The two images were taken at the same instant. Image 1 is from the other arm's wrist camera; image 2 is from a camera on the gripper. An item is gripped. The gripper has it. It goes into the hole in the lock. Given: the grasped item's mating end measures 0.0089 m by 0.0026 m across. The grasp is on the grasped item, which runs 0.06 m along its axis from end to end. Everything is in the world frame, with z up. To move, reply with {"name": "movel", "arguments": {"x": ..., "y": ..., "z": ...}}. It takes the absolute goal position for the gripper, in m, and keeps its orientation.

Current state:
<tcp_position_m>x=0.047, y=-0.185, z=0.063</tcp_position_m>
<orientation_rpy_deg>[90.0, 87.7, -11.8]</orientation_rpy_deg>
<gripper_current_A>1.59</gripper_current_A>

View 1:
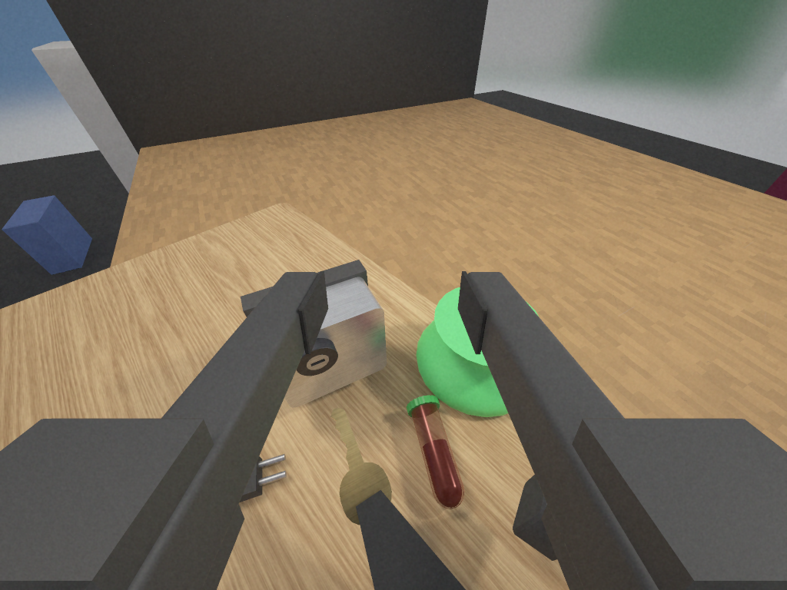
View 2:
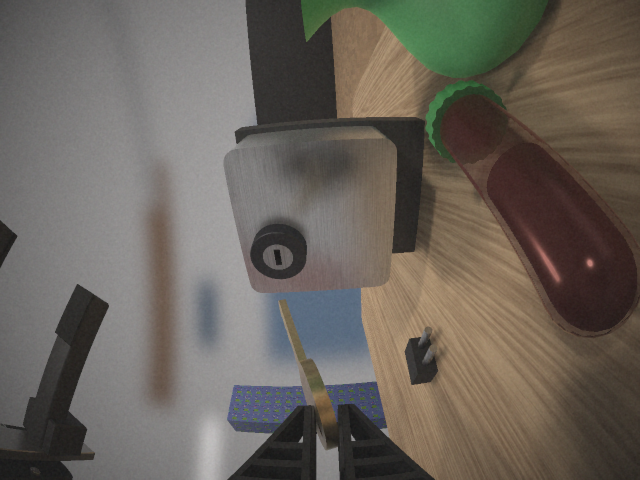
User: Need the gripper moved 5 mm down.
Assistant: {"name": "movel", "arguments": {"x": 0.047, "y": -0.185, "z": 0.058}}
